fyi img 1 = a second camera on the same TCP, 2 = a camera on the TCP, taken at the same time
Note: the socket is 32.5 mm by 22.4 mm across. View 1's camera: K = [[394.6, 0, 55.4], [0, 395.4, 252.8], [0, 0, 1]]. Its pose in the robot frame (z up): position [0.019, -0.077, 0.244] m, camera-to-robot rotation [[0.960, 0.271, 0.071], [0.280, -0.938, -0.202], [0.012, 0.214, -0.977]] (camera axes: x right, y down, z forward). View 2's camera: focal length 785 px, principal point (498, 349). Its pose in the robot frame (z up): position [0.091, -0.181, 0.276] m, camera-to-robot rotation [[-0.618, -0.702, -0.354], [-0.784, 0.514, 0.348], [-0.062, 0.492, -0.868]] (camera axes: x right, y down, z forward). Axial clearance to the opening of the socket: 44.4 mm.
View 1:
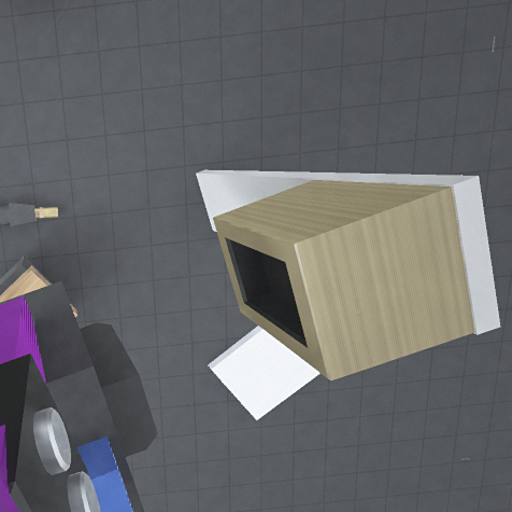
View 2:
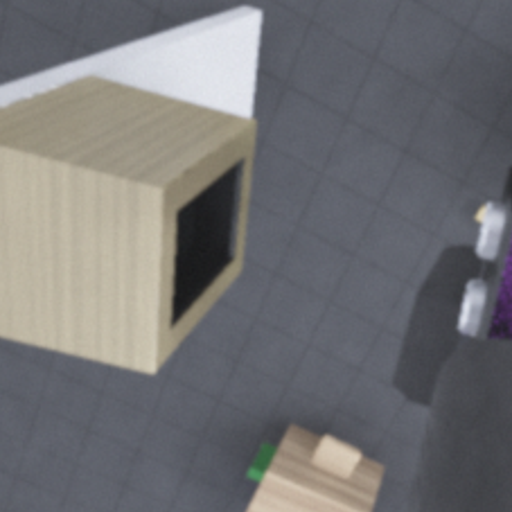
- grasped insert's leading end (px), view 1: (132, 374)
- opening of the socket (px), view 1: (261, 285)
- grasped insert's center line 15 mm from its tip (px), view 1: (79, 393)
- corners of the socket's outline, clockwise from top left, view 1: (226, 240), (284, 264), (304, 343), (244, 301)
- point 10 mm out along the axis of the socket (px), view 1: (228, 297)
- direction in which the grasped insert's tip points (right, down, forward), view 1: [0.94, -0.33, 0.01]
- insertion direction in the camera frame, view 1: [0.93, -0.35, -0.07]
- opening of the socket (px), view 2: (209, 238)
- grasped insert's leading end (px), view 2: (419, 310)
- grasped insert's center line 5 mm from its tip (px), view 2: (445, 319)
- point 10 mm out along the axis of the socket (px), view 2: (259, 251)
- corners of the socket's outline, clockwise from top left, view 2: (178, 214), (243, 161), (233, 256), (172, 323)
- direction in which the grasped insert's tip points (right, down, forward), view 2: [-0.95, -0.31, -0.02]
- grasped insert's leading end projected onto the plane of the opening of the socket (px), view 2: (179, 248)
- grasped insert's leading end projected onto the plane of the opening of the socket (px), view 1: (295, 317)
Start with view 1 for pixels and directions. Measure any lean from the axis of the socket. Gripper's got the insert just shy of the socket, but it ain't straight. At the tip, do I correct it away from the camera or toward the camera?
Toward
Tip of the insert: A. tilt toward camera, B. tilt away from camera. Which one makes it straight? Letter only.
A
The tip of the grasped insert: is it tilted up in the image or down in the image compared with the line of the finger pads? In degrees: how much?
4° down
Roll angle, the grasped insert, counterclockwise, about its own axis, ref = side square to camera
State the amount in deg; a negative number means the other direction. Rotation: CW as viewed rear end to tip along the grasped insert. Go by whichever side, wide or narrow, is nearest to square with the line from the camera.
-35
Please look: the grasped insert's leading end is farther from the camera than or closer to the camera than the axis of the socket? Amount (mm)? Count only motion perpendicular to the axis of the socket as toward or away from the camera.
11.2 mm closer
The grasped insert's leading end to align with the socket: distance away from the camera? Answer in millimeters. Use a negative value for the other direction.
11.2
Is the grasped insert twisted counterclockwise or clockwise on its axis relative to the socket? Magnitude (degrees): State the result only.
4° clockwise
